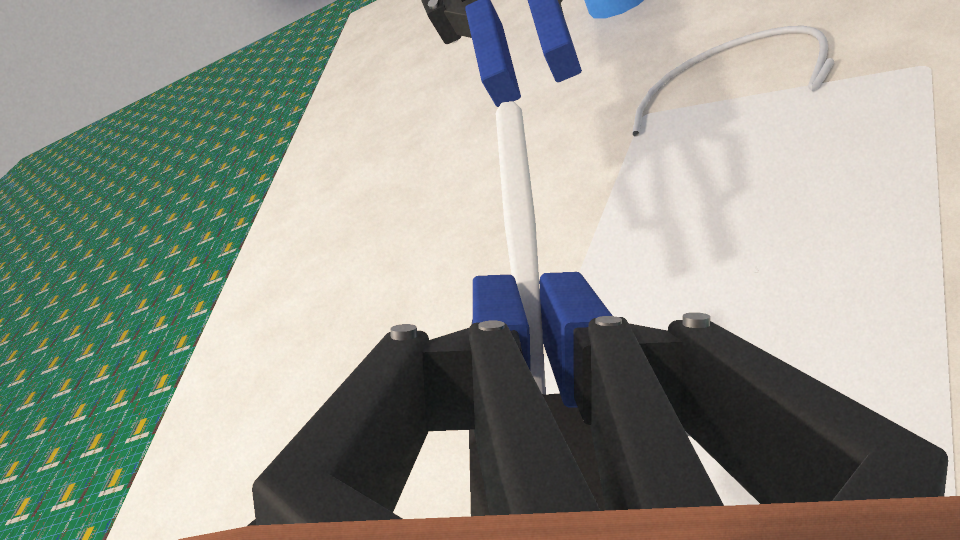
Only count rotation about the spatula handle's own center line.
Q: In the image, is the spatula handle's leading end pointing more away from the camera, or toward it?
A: away

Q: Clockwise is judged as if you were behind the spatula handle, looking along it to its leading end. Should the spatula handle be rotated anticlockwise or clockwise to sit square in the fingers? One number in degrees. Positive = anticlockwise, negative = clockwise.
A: -6

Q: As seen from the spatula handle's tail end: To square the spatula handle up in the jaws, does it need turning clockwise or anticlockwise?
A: clockwise

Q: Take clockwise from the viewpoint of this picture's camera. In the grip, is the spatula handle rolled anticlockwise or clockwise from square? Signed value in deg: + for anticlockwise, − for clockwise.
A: 6
